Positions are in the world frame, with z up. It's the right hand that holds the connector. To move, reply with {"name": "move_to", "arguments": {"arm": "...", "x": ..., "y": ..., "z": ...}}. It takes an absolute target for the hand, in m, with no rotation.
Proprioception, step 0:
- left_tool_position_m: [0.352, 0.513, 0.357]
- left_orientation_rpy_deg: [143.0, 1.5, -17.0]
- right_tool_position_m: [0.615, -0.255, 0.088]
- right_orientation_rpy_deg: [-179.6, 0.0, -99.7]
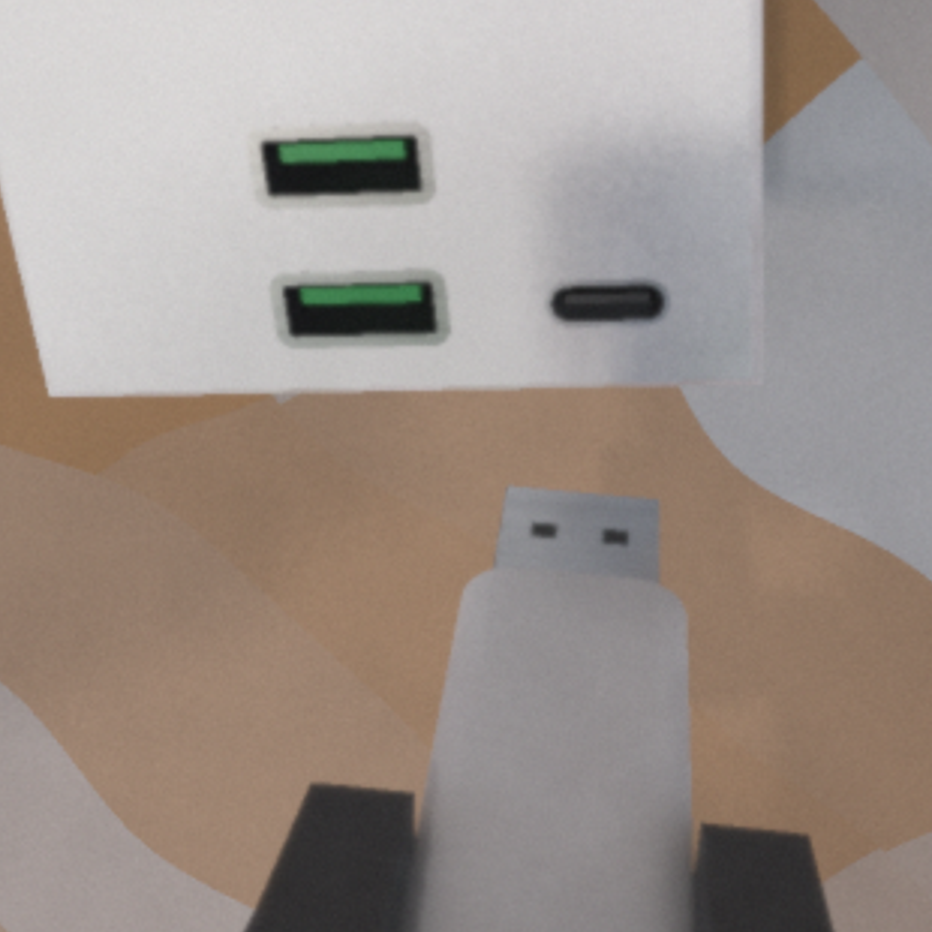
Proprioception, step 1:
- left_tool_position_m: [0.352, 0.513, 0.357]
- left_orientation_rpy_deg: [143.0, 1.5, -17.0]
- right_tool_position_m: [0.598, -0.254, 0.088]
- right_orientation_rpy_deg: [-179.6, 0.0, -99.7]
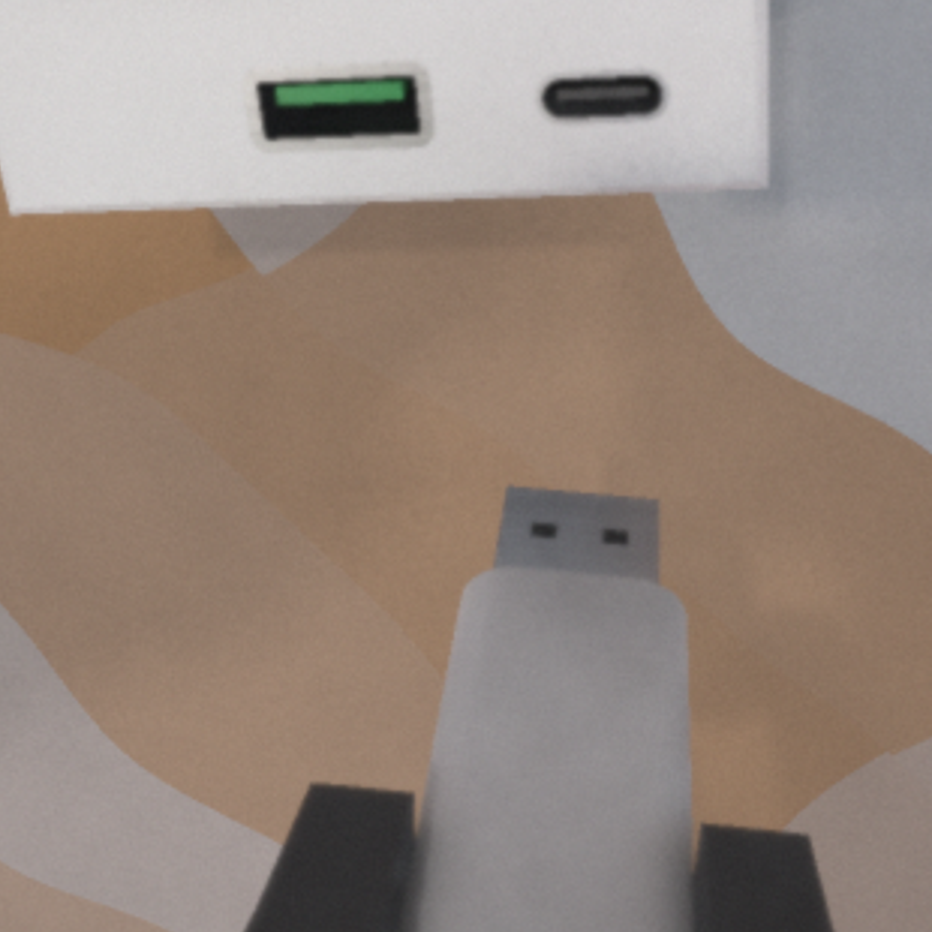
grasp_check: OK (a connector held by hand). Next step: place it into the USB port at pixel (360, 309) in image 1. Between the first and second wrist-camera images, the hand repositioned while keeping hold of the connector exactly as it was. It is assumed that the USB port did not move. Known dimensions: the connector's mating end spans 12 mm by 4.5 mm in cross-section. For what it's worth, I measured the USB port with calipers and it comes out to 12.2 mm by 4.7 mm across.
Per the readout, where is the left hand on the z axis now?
0.357 m
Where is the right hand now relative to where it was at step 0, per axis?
[-0.017, 0.001, 0.000]
